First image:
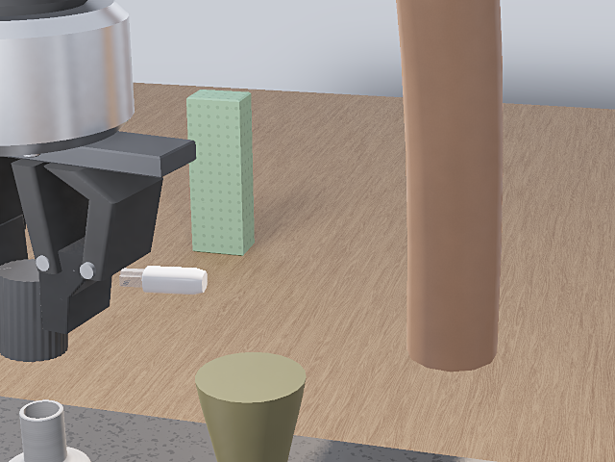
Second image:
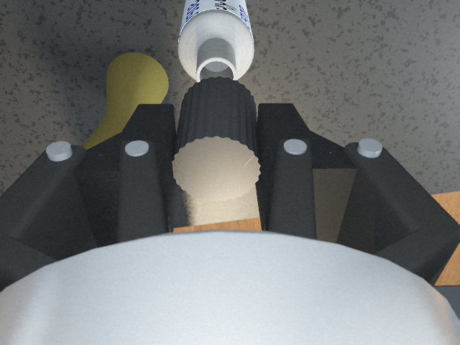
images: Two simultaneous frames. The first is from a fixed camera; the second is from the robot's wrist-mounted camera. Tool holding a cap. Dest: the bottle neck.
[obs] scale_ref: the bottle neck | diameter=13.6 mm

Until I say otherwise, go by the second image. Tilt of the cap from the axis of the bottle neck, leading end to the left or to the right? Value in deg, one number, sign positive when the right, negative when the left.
2

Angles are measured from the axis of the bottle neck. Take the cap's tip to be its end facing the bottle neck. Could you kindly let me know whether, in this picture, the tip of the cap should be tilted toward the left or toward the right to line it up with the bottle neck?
The tip should be tilted toward the left.

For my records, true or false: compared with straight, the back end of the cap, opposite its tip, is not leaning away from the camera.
False

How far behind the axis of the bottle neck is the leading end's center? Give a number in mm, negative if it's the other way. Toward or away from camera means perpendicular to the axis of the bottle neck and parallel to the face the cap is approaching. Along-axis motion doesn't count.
-0.5

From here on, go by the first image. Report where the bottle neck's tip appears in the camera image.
[41, 409]

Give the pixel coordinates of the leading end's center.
[33, 348]

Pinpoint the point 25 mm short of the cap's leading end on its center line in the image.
[32, 271]

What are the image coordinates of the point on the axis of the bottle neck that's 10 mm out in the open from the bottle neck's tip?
[38, 381]

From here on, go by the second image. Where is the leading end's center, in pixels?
[218, 109]

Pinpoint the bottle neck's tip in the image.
[216, 77]

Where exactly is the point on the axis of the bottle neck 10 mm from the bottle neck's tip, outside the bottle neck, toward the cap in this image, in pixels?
[216, 91]

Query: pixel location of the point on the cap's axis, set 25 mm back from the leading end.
[216, 169]

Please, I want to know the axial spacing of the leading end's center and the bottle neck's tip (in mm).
21.5 mm

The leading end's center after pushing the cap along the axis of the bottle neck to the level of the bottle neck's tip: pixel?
[218, 75]

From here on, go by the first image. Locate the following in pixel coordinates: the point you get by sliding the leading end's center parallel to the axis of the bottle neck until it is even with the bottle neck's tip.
[39, 410]
